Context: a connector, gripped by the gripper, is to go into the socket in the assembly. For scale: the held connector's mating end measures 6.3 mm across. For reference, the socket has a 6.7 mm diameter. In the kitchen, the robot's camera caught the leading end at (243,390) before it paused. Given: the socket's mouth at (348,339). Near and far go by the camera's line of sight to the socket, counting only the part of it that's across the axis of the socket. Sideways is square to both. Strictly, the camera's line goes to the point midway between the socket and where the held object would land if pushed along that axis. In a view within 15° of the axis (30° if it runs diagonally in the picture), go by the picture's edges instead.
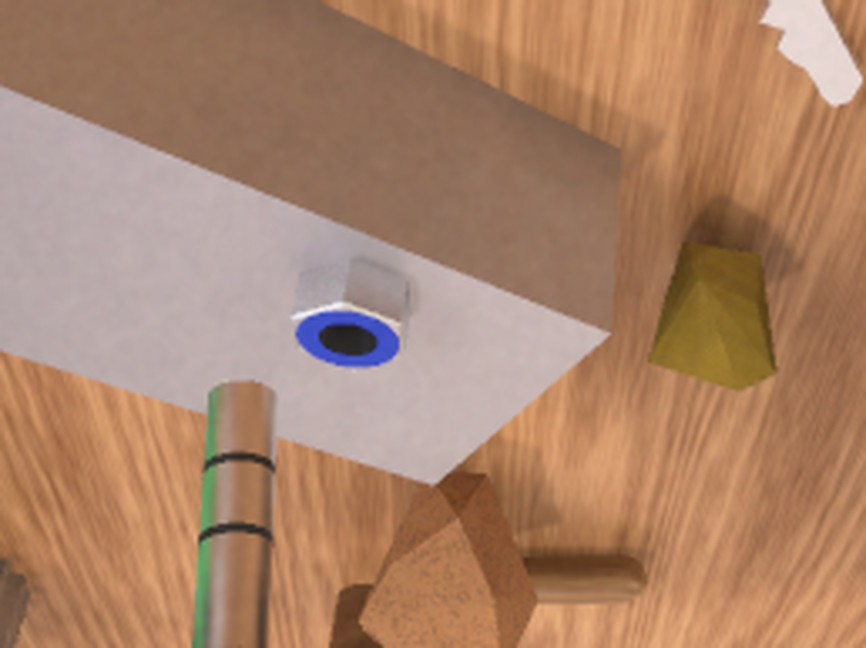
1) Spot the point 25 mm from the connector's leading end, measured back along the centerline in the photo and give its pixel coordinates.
(232,622)

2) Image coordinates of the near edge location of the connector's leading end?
(245,377)

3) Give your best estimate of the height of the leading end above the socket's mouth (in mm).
22 mm

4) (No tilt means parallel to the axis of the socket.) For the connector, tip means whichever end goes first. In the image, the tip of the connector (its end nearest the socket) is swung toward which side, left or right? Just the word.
left

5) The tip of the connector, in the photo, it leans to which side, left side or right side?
left

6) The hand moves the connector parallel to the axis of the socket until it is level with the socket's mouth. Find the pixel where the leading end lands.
(280,222)

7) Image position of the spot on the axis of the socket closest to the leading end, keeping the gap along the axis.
(320,497)

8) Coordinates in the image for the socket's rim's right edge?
(377,344)

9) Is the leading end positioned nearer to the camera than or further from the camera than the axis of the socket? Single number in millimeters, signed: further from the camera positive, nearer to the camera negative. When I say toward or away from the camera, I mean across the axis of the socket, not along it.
-20

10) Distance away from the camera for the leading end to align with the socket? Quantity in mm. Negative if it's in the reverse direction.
20
